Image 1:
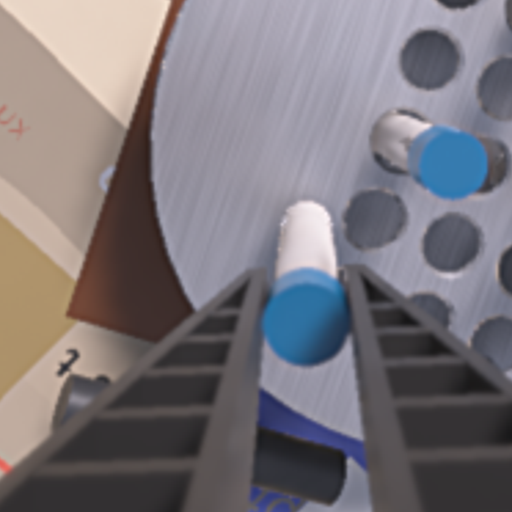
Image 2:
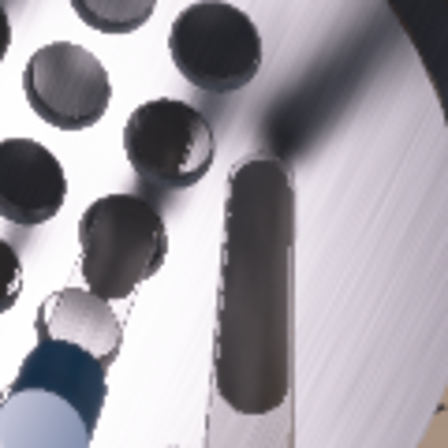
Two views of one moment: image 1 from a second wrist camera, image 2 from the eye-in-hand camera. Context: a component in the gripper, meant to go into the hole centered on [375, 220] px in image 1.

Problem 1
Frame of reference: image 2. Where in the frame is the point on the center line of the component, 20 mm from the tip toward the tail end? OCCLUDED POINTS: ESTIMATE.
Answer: [256, 279]
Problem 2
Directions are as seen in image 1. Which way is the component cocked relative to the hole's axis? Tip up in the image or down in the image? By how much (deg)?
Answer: 1° up
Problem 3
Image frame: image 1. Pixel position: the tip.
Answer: [306, 225]
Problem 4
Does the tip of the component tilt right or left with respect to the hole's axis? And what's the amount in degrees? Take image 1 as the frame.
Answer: 8° right
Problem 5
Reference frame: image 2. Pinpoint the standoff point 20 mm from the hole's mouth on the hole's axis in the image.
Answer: [132, 231]
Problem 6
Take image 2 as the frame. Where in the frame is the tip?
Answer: [261, 181]
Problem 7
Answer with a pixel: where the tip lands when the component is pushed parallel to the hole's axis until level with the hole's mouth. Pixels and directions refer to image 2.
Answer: [266, 164]
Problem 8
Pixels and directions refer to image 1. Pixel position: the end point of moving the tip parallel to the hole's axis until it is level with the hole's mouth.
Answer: [303, 221]
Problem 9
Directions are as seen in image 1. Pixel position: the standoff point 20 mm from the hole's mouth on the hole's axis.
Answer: [397, 240]
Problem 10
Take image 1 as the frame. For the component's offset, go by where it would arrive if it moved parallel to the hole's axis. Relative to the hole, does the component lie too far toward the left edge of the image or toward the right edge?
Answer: It lies too far toward the left edge.
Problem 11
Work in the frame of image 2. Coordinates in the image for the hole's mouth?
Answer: [168, 143]
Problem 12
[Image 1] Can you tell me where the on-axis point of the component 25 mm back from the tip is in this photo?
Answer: [306, 254]
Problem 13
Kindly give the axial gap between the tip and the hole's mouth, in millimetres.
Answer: 4
